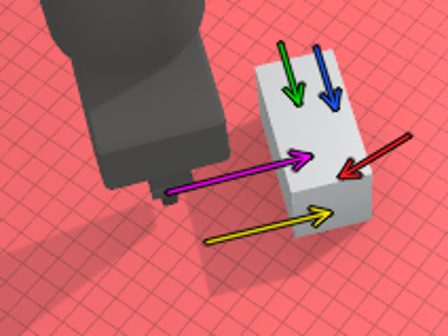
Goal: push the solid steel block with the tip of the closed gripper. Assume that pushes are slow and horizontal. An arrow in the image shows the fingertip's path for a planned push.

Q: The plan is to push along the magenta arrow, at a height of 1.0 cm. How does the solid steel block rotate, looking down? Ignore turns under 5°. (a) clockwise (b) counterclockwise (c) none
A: c
